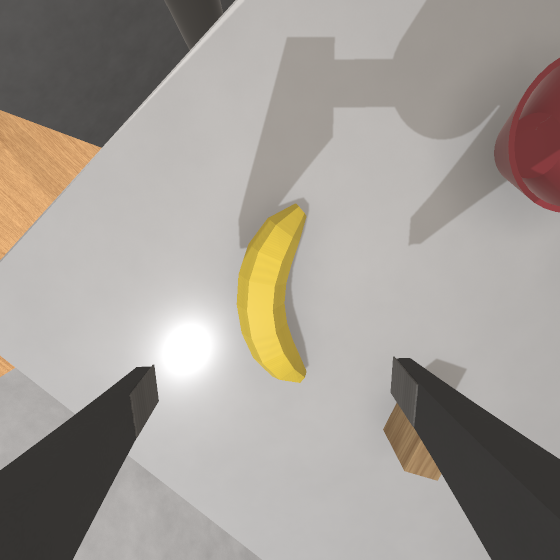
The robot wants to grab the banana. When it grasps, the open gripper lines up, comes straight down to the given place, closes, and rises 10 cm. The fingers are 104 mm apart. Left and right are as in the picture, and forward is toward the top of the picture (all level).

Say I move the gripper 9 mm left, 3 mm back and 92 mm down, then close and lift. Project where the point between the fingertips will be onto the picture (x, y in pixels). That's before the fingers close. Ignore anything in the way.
(261, 315)

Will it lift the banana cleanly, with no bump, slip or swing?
Yes.
